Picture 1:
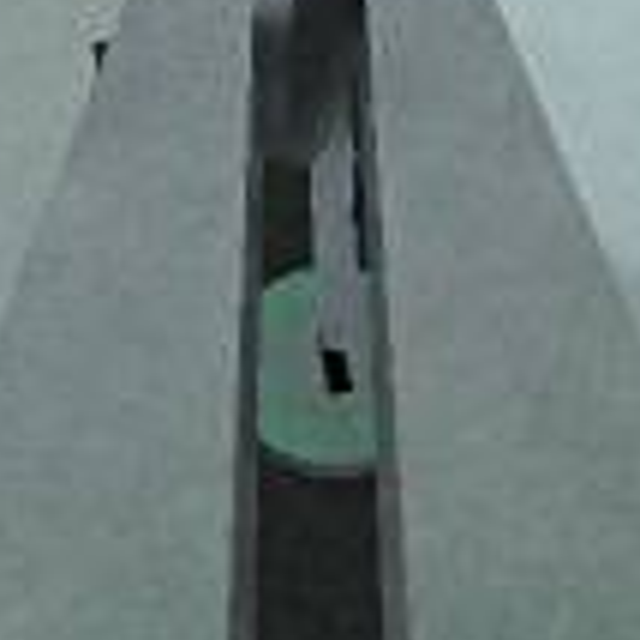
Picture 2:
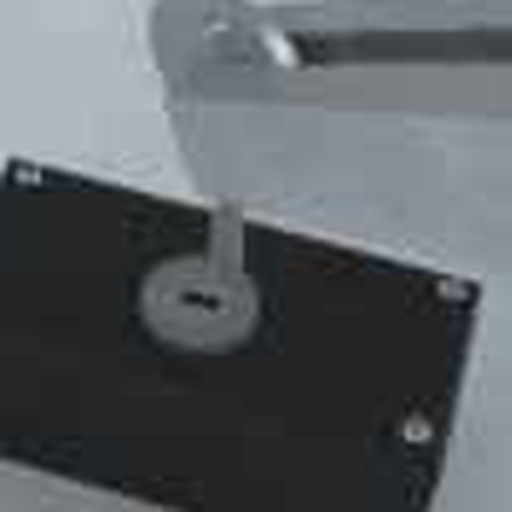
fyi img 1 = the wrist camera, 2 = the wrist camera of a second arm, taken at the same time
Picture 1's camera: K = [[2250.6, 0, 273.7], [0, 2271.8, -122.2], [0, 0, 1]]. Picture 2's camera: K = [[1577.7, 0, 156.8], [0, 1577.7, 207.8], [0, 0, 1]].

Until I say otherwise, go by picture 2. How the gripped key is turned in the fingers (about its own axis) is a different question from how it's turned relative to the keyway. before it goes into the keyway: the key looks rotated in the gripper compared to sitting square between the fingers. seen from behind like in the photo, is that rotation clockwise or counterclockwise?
clockwise

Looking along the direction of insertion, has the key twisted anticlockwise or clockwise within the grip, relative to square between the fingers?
clockwise

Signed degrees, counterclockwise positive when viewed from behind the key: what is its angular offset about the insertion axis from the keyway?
-26

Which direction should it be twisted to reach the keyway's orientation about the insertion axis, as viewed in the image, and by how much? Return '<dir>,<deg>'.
counterclockwise,26
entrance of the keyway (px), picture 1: [334, 362]
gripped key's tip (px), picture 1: [341, 341]
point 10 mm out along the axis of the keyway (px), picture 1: [336, 301]
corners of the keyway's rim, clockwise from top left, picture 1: [316, 332], [341, 329], [353, 392], [328, 396]
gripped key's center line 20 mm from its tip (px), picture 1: [335, 190]
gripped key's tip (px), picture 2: [226, 270]
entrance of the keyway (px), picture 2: [200, 300]
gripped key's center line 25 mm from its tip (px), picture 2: [225, 164]
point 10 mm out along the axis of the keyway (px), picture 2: [205, 262]
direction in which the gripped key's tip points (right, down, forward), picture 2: [0.03, 0.68, 0.74]
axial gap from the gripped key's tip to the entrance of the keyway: 9.4 mm
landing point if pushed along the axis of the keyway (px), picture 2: [220, 306]
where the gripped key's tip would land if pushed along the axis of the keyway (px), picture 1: [340, 398]

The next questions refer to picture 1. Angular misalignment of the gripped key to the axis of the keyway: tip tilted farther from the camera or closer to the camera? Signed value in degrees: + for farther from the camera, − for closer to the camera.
-5

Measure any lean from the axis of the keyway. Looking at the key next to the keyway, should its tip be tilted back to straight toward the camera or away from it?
Its tip should be tilted back away from the camera.
